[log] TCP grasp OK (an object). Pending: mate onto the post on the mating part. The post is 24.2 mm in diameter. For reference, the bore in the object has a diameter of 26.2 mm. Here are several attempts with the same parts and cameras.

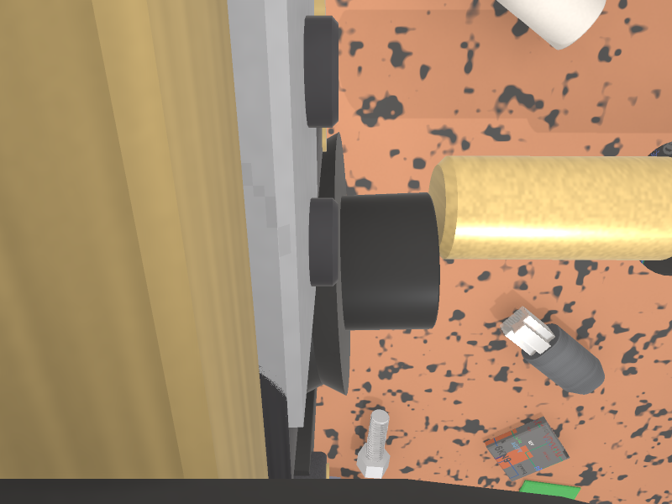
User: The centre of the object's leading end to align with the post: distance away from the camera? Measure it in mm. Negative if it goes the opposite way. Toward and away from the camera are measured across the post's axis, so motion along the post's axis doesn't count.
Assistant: 11.3
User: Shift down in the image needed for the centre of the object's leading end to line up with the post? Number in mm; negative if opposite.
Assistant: -11.7
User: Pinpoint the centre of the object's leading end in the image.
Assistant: (428,260)
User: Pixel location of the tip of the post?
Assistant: (435,208)
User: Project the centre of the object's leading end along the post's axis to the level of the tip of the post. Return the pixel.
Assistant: (446,260)

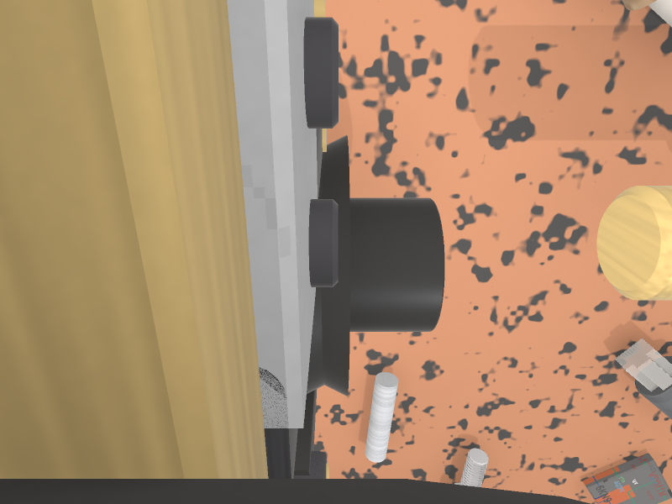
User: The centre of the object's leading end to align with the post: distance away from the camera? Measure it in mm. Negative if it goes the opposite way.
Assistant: -2.0
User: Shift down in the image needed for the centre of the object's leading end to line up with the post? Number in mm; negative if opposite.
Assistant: -4.6
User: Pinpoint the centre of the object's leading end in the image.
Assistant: (428,264)
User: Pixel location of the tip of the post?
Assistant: (625,243)
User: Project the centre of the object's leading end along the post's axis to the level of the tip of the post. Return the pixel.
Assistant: (619,264)

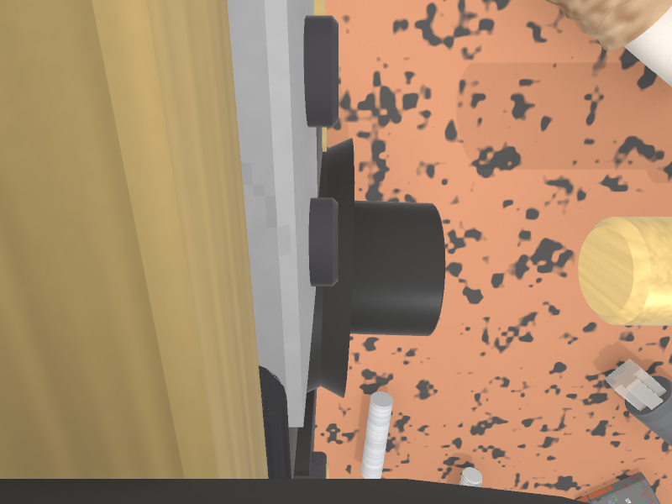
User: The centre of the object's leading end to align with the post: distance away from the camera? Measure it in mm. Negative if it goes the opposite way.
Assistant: 2.8
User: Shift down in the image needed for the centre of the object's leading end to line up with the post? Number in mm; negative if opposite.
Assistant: 0.3
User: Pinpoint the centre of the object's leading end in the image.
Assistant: (428,269)
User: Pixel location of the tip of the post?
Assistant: (603,270)
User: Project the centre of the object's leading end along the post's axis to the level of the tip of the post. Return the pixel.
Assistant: (611,269)

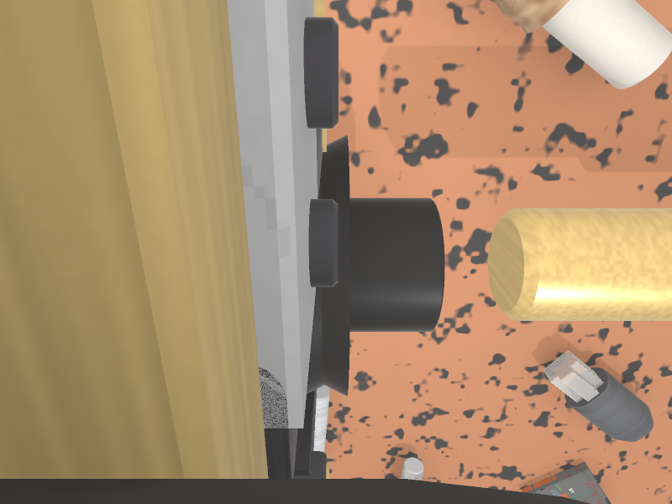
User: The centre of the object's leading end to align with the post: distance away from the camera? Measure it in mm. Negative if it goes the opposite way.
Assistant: 0.0
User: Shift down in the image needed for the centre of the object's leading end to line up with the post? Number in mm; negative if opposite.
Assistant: 0.0
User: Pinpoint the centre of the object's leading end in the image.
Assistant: (428,264)
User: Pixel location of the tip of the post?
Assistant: (504,264)
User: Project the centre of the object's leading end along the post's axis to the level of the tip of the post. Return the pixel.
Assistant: (504,264)

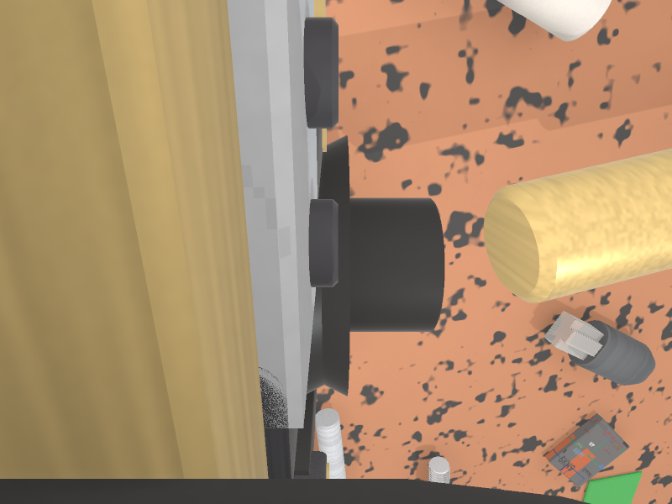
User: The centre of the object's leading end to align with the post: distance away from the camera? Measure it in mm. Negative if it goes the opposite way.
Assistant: -8.5
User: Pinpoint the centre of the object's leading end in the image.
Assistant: (428,264)
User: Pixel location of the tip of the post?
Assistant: (508,247)
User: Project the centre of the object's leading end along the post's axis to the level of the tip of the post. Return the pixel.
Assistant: (489,249)

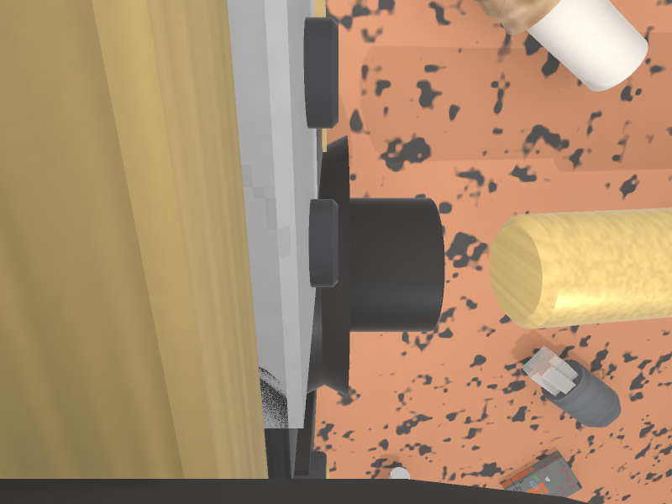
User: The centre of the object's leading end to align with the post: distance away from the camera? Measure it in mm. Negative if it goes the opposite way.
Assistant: -4.8
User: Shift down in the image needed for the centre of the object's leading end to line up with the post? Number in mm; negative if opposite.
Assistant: 2.8
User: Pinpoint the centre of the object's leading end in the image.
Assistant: (428,264)
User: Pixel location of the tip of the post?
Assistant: (513,272)
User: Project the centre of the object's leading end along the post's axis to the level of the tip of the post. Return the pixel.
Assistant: (500,260)

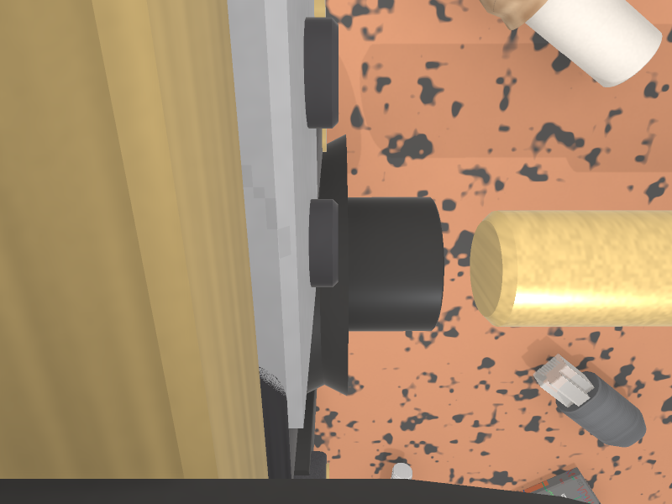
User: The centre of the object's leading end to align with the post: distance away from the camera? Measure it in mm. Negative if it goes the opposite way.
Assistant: -2.5
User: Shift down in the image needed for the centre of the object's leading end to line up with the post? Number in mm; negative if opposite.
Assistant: 1.0
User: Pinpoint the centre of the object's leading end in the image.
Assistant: (428,263)
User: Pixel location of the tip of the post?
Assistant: (484,268)
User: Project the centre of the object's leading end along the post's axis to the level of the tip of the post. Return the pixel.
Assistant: (480,263)
